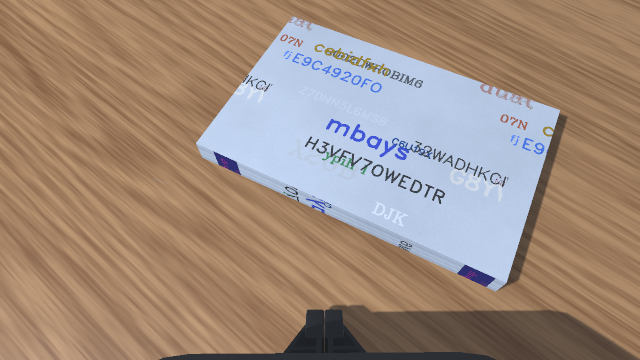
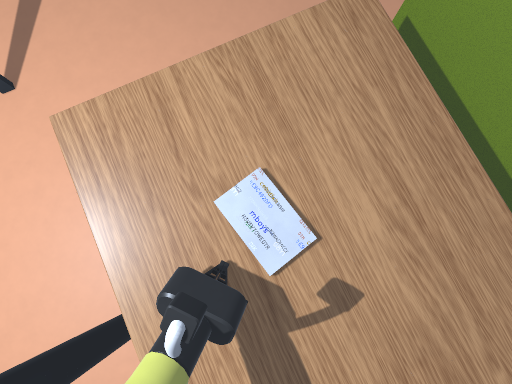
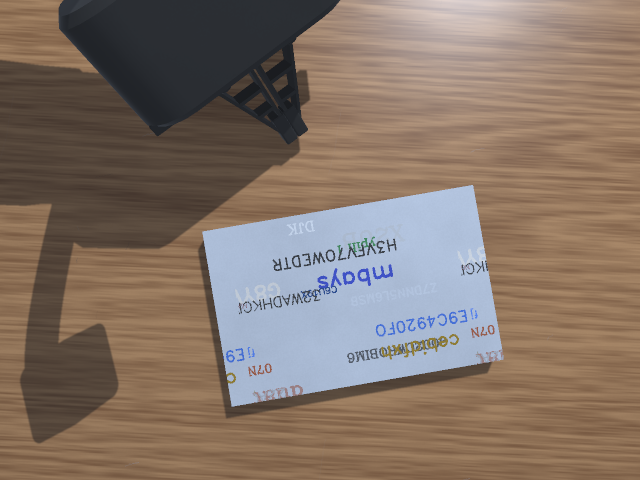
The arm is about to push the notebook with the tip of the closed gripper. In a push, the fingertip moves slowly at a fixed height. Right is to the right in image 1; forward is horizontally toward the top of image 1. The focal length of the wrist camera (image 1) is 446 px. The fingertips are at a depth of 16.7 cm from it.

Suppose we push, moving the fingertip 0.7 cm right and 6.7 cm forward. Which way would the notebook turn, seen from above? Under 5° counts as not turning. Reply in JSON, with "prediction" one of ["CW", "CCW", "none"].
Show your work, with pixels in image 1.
The push goes from [324, 320] to [340, 165].
In image 1, it goes mostly up.
The center of mass is at [379, 134].
The push's line passes left of the center of mass.
Pushing up, left of the center of mass, turns it clockwise.
Answer: {"prediction": "CW"}

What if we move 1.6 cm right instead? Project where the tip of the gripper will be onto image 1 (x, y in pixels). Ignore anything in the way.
[367, 320]

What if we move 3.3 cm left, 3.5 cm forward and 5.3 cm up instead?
[217, 168]

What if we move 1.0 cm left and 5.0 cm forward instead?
[301, 199]

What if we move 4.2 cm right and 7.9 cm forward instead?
[415, 143]
